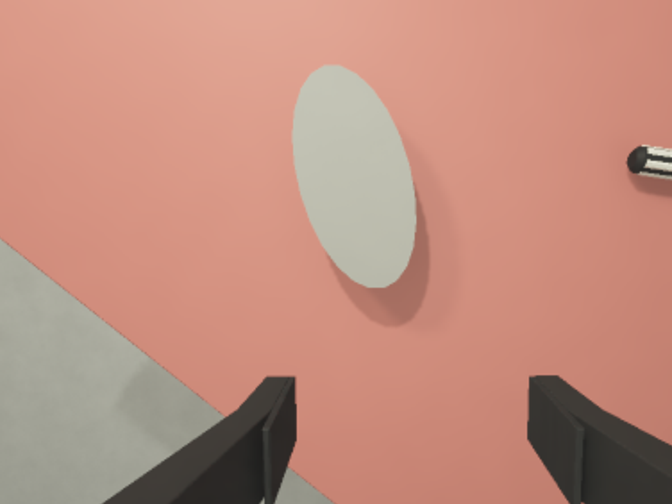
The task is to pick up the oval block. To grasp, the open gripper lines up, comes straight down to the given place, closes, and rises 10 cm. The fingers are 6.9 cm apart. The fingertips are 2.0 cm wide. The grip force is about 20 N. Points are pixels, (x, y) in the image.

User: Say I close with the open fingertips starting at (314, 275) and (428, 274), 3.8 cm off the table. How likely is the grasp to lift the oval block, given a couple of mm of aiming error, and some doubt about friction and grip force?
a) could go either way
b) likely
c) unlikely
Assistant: c
